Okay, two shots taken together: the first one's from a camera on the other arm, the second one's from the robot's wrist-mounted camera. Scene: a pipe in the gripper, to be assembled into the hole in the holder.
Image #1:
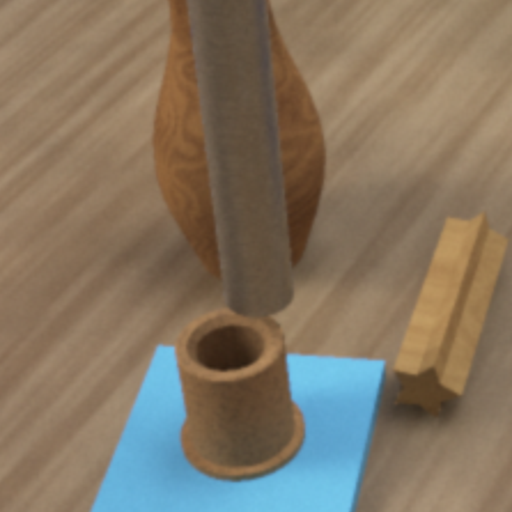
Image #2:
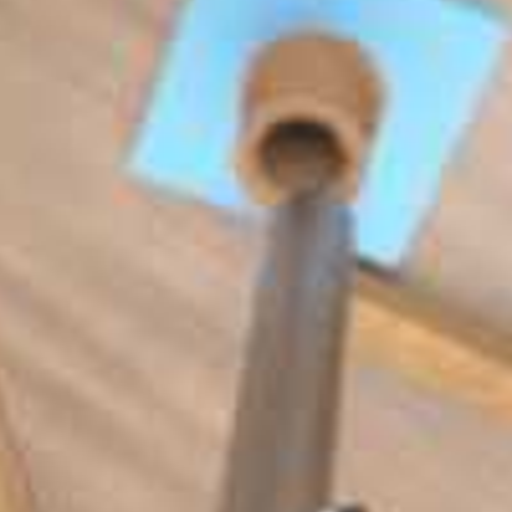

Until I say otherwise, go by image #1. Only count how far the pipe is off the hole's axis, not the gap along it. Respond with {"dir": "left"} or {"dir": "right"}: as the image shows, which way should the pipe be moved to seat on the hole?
{"dir": "left"}
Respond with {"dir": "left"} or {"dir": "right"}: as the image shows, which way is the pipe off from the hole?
{"dir": "right"}
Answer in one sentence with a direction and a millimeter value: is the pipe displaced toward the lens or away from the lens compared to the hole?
It is displaced 2.9 mm away from the lens.
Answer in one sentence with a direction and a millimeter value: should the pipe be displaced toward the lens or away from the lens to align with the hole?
It should be displaced 2.9 mm toward the lens.
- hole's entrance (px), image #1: [229, 342]
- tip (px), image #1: [259, 295]
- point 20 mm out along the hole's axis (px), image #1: [217, 262]
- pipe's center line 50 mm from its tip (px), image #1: [235, 74]
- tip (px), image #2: [312, 227]
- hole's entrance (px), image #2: [300, 162]
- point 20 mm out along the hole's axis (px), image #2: [288, 221]
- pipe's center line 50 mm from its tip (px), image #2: [287, 417]
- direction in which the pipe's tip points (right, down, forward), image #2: [0.04, -0.68, 0.73]
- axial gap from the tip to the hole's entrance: 8.1 mm
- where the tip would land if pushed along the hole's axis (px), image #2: [316, 203]
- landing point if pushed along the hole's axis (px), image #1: [263, 327]
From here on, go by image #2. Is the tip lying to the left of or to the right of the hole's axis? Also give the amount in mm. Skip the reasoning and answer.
right, 3.7 mm
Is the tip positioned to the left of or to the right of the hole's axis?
right
